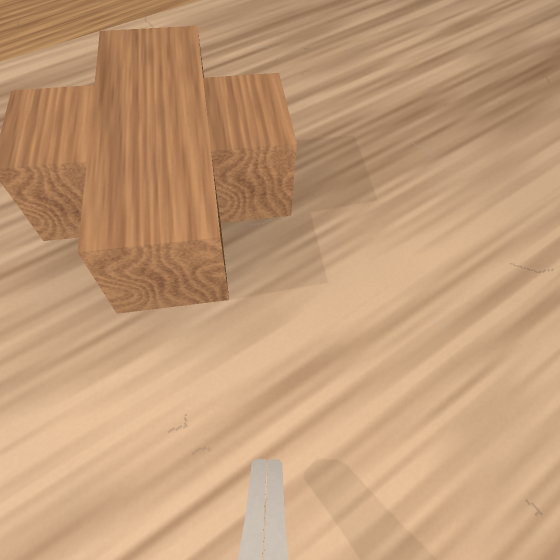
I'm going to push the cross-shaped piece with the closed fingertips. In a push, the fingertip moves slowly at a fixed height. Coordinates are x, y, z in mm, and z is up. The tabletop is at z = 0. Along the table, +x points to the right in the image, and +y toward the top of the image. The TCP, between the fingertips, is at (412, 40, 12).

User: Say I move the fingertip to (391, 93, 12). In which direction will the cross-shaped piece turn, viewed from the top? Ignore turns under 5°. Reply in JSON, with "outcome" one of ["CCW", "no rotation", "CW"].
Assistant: {"outcome": "no rotation"}
